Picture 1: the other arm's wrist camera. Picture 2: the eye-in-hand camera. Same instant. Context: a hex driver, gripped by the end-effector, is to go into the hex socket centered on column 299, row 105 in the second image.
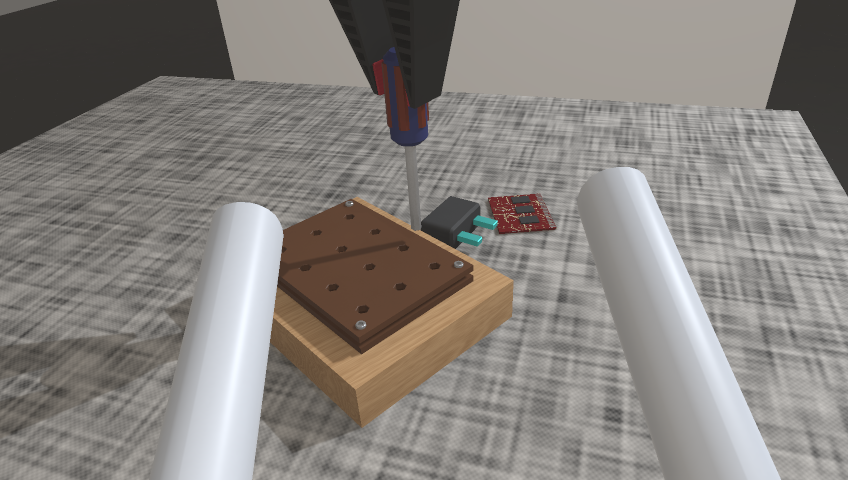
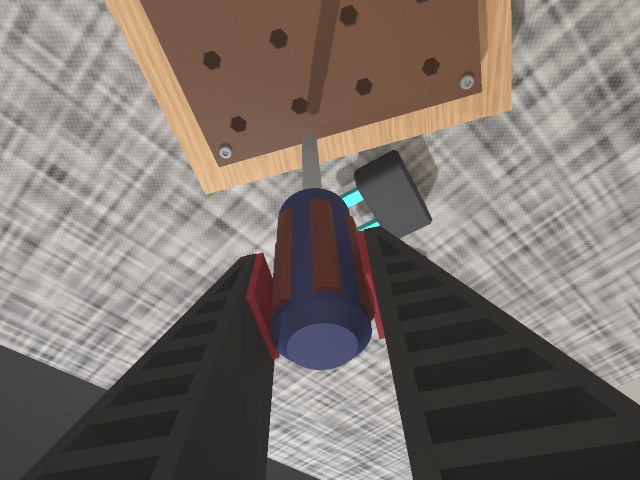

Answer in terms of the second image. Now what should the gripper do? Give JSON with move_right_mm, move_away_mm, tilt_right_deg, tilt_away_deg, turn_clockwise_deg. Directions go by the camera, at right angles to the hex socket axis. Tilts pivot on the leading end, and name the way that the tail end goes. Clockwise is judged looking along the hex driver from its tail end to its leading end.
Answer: {"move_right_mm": -3.3, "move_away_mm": -10.2, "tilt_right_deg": -1, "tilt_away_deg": 0, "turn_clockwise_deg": -2}
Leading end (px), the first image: [416, 228]
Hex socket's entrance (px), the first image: [403, 247]
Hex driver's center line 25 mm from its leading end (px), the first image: [413, 188]
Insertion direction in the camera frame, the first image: [0.05, 0.83, 0.55]
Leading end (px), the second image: [309, 139]
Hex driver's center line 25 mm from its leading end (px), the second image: [311, 169]
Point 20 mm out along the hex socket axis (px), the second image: [299, 125]
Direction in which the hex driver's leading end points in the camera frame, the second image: [-0.04, -0.59, 0.81]
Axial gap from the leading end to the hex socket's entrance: 7.5 mm
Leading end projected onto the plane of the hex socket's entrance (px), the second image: [308, 131]
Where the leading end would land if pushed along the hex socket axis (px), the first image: [417, 239]

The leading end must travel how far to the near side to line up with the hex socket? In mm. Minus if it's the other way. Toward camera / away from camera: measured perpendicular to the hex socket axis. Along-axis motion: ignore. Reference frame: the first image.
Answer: 7.1
